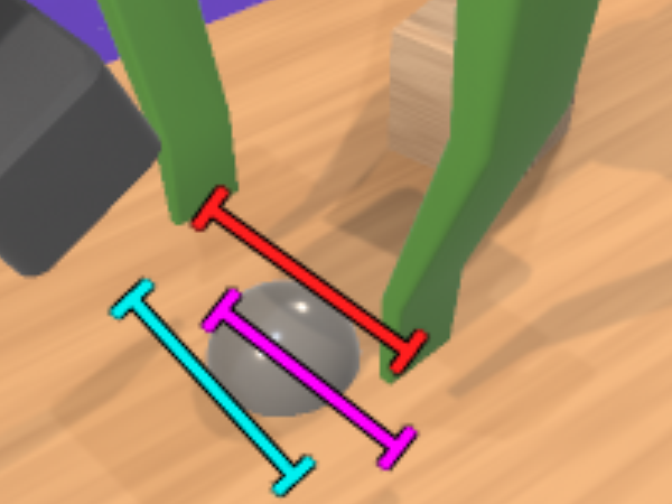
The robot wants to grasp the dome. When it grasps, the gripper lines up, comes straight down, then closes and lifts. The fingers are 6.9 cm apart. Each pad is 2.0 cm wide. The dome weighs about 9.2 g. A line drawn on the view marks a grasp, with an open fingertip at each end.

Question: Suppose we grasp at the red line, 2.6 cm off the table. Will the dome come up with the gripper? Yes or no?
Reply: No
